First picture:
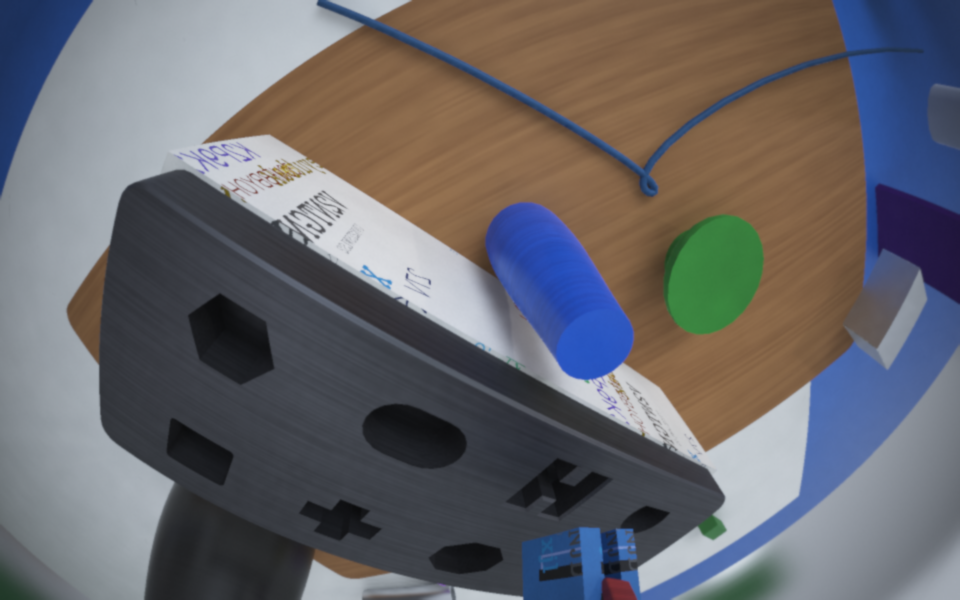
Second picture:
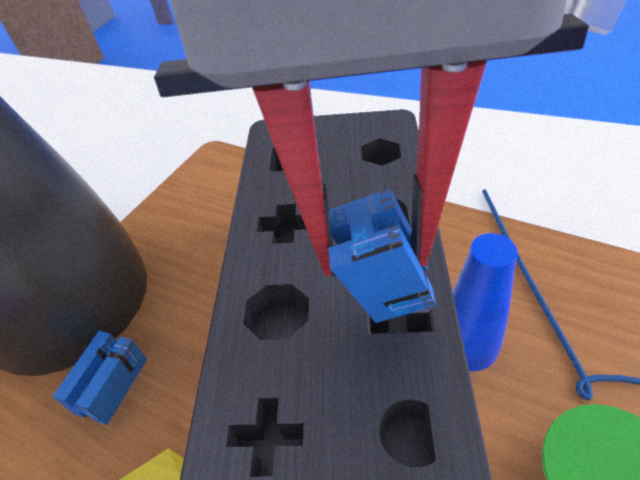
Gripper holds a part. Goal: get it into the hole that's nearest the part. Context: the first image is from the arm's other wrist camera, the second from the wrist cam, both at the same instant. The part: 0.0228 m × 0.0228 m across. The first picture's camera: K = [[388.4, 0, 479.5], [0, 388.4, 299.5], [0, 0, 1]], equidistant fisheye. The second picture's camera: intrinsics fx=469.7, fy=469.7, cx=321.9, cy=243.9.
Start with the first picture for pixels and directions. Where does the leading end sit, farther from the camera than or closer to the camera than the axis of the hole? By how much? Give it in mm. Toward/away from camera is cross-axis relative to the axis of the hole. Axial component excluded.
Farther, 2.1 mm
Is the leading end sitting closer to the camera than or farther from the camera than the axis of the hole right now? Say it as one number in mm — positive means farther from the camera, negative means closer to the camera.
2.1
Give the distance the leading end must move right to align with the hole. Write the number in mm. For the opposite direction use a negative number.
-1.6
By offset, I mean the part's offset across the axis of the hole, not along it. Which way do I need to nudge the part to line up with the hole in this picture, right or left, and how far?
Left, 1.6 mm
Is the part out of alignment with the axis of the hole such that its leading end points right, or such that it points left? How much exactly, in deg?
Right, 11.6 deg
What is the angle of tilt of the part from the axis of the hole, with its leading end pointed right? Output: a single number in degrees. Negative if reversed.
11.6
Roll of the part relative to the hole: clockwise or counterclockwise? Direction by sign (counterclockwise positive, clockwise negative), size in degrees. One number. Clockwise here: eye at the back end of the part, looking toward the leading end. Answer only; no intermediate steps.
3.7
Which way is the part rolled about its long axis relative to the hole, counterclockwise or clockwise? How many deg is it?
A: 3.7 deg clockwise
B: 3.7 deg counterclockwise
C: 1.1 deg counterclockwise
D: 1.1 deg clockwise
B
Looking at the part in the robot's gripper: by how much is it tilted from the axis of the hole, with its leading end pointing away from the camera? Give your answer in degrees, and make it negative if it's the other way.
-16.9
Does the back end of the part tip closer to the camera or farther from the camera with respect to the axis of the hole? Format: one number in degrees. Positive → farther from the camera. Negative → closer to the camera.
16.9
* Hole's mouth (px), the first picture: (558, 493)
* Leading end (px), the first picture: (577, 537)
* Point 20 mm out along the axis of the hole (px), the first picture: (575, 547)
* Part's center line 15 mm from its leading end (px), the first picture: (581, 586)
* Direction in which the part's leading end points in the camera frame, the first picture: [0.01, -0.71, 0.70]
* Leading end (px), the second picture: (400, 287)
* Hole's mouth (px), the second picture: (398, 305)
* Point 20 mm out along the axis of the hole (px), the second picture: (399, 274)
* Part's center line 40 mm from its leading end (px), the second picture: (361, 228)
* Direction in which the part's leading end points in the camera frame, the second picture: [0.42, 0.52, 0.75]
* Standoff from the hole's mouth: 15.9 mm
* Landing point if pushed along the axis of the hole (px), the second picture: (398, 311)
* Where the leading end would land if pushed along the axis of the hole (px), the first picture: (564, 495)
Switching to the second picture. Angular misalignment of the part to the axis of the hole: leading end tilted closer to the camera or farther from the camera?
Farther
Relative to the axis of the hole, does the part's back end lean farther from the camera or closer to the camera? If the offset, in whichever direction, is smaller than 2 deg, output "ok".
Closer
